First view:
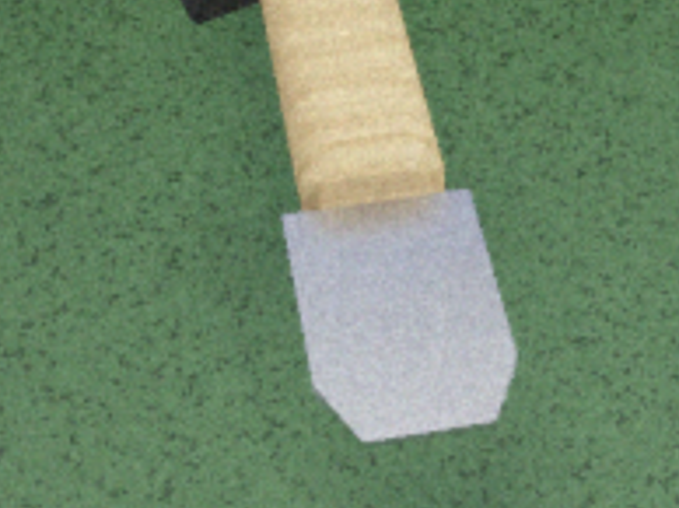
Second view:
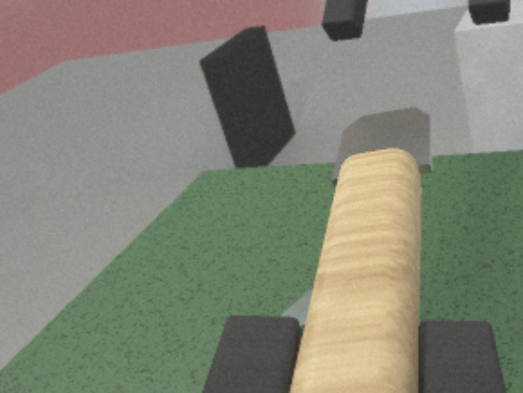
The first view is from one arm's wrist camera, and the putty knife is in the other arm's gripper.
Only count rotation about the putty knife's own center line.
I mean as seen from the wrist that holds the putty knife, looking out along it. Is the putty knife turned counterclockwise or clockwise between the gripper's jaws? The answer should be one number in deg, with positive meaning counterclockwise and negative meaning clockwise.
+13
